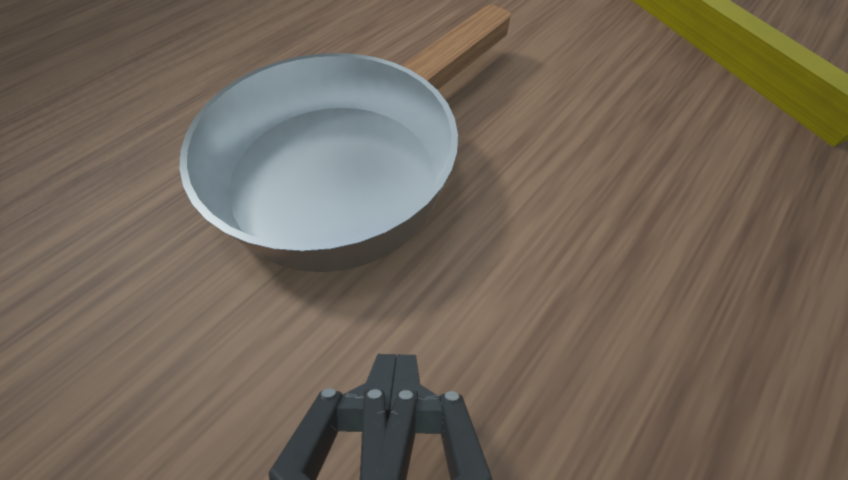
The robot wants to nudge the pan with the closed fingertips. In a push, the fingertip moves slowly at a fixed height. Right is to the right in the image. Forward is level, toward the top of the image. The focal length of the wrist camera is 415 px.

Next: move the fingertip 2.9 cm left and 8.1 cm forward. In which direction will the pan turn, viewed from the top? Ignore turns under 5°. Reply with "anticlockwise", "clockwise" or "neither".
neither

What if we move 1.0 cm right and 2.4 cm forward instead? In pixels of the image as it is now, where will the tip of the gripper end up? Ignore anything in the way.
(422, 307)
